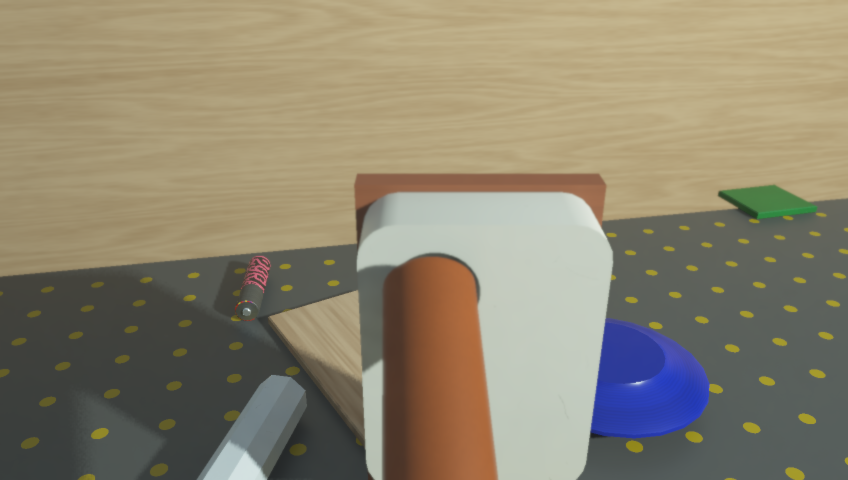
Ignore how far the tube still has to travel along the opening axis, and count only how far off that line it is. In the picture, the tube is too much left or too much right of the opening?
Too much left

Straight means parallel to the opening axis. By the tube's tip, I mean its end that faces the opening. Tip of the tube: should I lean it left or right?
Right.

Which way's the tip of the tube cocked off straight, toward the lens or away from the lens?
Toward

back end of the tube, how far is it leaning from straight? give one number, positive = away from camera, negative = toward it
+20°

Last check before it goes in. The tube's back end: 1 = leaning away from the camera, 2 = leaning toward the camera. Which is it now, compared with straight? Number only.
1

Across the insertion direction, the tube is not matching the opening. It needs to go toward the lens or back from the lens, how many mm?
Back from the lens, 3 mm.
